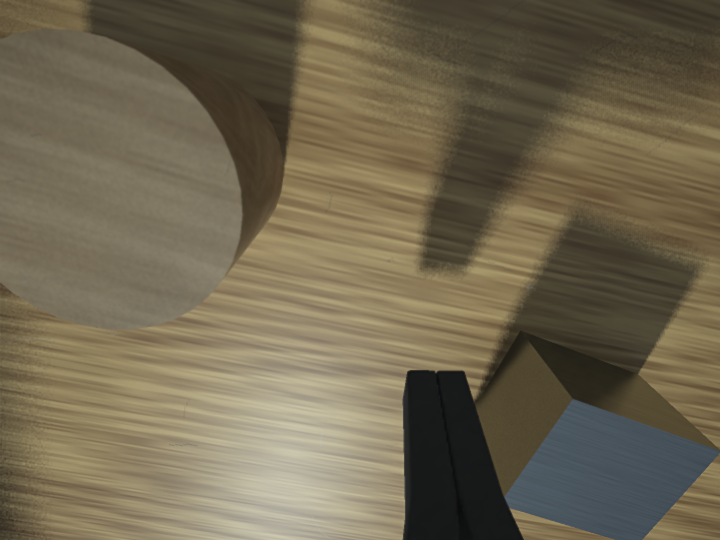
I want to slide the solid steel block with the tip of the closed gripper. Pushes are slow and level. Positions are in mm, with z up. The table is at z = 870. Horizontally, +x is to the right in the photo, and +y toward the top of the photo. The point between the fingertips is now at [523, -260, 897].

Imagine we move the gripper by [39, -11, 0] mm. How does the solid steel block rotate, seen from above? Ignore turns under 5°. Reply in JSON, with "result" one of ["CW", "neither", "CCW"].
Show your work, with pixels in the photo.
The push goes from [432, 386] to [569, 417].
In the photo, it goes mostly right.
The center of mass is at [575, 432]. Projected to the push's height, it's at [592, 457].
The push's line passes above the center of mass.
Pushing right, above the center of mass, turns it clockwise.
Answer: {"result": "CW"}
